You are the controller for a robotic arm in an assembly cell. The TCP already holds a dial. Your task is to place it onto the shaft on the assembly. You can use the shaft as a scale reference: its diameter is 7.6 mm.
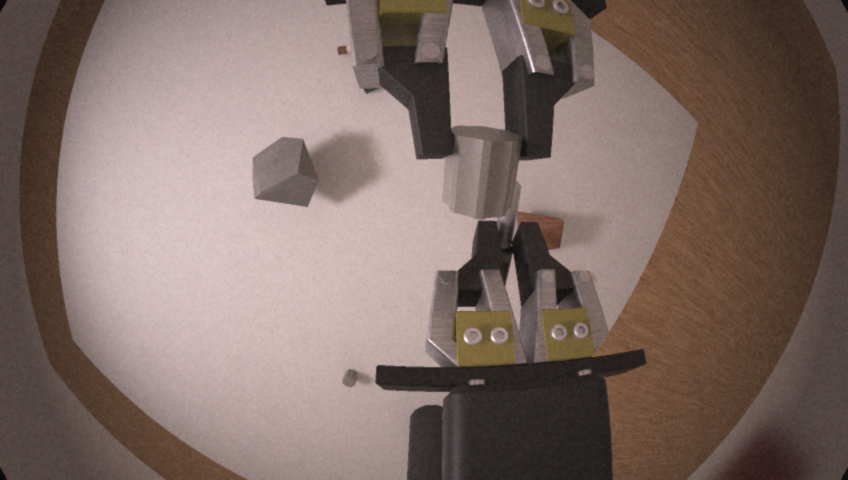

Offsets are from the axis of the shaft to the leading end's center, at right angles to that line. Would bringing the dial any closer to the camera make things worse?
Yes
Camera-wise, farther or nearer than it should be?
Nearer
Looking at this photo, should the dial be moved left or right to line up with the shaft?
It should be moved right.
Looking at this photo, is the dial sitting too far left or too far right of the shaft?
It's sitting too far left.
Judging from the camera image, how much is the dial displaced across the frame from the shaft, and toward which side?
10.8 mm toward the left
